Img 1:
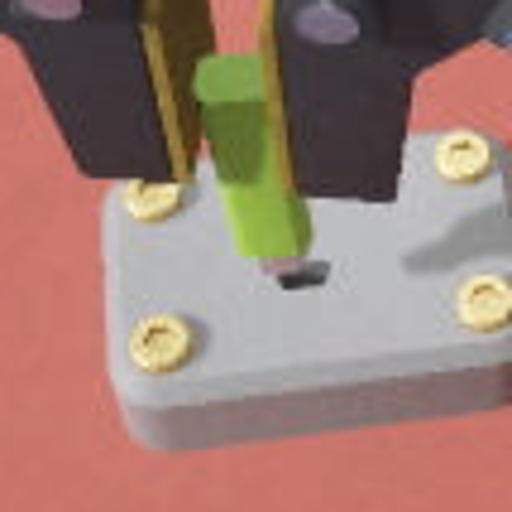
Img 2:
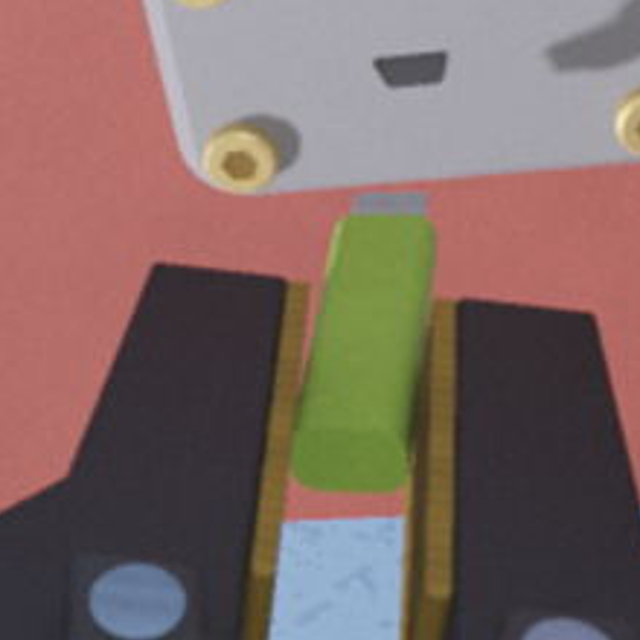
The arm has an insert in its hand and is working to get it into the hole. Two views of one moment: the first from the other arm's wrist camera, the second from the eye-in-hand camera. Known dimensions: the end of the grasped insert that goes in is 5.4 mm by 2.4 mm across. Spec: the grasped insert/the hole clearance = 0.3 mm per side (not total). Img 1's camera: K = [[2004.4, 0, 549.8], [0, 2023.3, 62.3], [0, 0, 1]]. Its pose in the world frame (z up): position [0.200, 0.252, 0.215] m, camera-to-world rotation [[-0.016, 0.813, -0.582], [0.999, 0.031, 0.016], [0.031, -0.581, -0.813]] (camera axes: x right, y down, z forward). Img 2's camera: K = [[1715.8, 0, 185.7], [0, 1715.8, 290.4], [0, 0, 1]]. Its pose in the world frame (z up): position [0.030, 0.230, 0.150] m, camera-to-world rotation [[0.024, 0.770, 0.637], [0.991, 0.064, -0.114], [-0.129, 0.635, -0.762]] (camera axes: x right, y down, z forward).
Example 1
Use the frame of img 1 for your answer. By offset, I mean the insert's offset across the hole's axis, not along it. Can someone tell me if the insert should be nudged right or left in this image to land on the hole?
It should be nudged right.
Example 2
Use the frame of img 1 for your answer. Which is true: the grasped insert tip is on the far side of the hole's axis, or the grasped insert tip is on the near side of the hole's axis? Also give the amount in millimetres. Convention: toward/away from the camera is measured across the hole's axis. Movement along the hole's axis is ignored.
Near side, 4.6 mm
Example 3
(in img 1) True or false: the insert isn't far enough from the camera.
True
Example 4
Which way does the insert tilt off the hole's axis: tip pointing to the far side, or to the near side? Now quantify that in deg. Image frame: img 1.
Near side, 4°
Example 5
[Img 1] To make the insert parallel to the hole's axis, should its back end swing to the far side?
No
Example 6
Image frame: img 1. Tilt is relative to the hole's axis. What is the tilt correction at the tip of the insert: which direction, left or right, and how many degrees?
Left, 3°
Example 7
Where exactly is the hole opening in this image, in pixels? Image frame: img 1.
[303, 275]
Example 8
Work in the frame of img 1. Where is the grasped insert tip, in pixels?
[281, 264]
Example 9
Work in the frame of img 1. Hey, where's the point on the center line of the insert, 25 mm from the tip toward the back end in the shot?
[242, 101]
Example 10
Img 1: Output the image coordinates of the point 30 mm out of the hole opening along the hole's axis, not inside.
[279, 106]
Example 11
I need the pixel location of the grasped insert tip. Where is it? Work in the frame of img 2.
[392, 205]
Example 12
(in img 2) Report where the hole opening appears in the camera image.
[413, 70]
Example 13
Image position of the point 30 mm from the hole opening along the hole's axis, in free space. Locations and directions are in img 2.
[400, 326]
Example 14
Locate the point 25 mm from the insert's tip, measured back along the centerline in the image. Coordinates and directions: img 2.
[354, 425]
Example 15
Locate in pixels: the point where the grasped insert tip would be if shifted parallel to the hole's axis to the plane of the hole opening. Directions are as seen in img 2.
[397, 123]
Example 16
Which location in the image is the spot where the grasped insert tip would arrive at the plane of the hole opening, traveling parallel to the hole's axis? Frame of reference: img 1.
[289, 318]
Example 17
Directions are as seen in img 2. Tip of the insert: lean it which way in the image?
Left
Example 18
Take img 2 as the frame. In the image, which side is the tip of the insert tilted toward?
Right
